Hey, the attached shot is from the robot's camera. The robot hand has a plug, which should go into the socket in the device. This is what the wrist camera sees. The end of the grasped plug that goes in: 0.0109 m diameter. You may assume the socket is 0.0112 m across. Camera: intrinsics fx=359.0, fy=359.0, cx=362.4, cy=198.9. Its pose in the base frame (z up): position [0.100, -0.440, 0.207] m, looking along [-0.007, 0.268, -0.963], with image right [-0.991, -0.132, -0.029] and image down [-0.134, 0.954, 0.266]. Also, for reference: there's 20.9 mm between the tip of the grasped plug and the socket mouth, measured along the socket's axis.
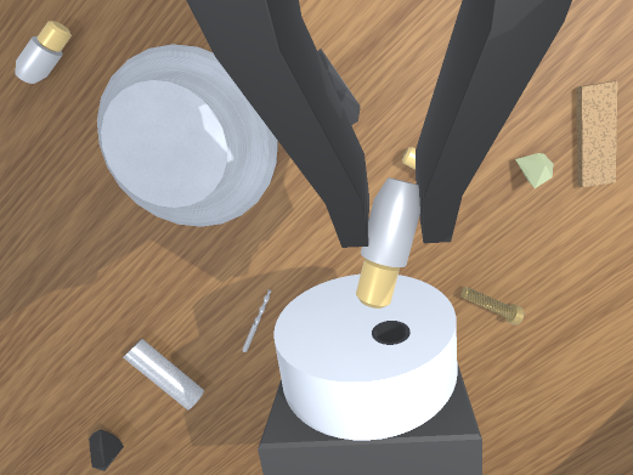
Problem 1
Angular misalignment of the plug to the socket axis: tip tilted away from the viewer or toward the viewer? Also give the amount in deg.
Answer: 9 degrees toward
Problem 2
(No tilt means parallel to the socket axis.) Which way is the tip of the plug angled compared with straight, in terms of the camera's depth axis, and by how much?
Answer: Toward the camera, 9°
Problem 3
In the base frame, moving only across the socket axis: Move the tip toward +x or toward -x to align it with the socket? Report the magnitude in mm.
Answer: 4.7 mm -x
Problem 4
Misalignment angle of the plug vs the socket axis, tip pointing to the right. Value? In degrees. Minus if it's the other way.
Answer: -19
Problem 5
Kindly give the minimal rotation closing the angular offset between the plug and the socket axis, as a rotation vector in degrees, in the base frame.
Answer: [-9, -2, 19]
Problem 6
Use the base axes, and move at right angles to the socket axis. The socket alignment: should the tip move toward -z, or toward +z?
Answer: -z
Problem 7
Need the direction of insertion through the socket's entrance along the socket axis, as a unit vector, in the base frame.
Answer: [-0.22, 0.98, 0.00]
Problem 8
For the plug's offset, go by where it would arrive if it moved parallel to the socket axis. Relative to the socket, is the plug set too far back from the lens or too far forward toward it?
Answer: Too far forward toward the lens, 14.0 mm.
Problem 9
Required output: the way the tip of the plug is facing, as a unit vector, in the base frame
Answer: [0.11, 0.98, 0.16]
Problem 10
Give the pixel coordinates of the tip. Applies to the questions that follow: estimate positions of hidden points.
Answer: (372, 302)
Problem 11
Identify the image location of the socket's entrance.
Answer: (390, 332)
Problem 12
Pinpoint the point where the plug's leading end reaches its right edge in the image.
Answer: (384, 305)
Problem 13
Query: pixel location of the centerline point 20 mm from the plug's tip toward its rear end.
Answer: (388, 239)
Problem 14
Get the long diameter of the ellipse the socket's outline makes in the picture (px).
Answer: 32
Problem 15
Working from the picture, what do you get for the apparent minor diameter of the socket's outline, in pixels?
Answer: 20
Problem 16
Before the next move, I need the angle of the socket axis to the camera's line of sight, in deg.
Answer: 54
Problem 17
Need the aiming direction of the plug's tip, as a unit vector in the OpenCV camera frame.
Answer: [-0.24, 0.96, 0.11]
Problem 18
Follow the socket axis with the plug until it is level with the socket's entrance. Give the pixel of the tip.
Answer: (377, 361)
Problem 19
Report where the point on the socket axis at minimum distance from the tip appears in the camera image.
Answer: (386, 278)
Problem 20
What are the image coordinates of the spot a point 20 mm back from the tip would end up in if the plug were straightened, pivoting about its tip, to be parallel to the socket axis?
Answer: (366, 240)
